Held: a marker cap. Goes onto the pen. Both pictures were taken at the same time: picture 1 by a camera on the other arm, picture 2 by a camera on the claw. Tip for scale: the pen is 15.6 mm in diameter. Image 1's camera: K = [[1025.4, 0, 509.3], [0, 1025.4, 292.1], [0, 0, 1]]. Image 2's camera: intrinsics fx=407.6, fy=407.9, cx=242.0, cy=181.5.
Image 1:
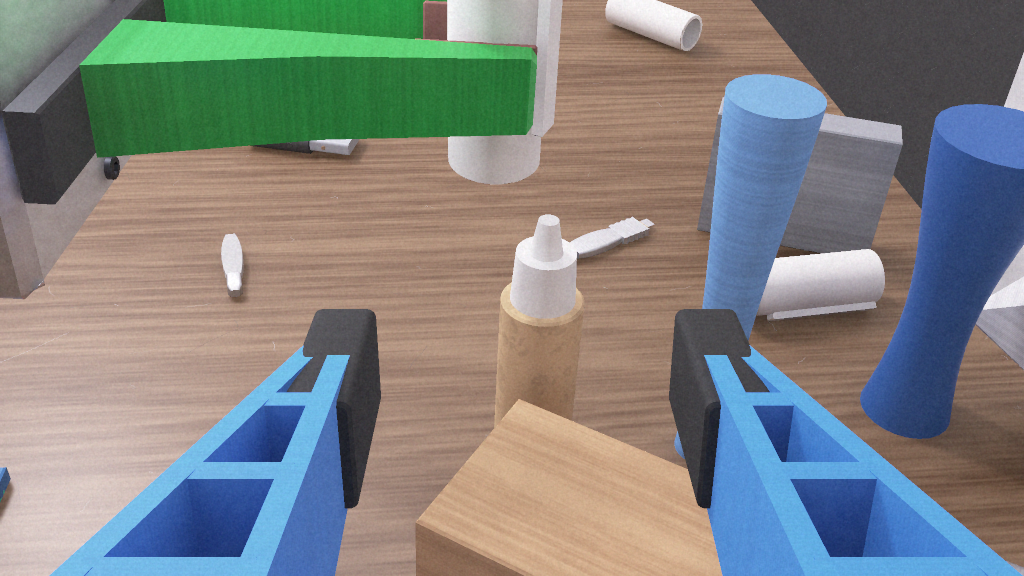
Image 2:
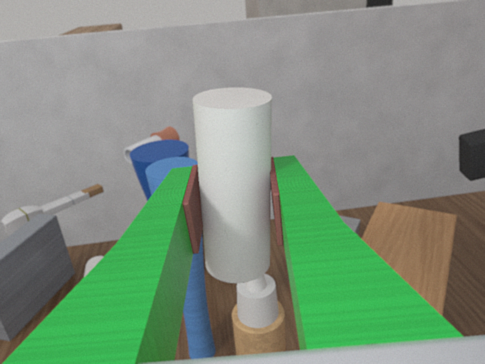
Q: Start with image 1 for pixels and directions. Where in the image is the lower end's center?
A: (494, 159)

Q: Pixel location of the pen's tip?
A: (548, 220)

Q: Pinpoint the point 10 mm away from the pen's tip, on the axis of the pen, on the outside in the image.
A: (552, 181)

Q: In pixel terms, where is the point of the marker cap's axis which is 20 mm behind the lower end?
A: (496, 78)

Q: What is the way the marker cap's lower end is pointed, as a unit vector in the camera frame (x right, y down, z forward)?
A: [-0.03, 0.77, 0.64]

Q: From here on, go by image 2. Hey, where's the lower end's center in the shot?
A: (237, 262)

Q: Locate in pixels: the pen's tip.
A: (254, 265)

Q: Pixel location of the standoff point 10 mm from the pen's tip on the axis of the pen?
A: (252, 242)

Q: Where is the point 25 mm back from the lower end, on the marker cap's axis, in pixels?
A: (235, 192)

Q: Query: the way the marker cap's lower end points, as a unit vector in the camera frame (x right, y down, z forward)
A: [0.02, 0.89, 0.45]

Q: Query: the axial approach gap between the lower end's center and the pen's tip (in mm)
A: 12

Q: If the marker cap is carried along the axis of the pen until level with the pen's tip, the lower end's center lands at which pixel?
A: (240, 291)

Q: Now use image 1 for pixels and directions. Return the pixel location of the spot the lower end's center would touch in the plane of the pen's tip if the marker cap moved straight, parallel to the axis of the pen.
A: (492, 205)

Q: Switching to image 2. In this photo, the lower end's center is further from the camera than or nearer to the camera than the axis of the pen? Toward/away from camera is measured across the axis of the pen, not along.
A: nearer

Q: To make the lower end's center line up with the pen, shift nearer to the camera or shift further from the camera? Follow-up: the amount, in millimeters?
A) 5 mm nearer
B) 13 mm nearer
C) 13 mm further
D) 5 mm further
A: C

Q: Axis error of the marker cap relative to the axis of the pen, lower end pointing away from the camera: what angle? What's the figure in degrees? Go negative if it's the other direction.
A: 1

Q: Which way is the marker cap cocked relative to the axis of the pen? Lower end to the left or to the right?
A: left

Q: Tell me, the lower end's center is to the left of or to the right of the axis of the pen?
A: left

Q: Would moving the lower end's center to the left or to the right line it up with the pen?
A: right
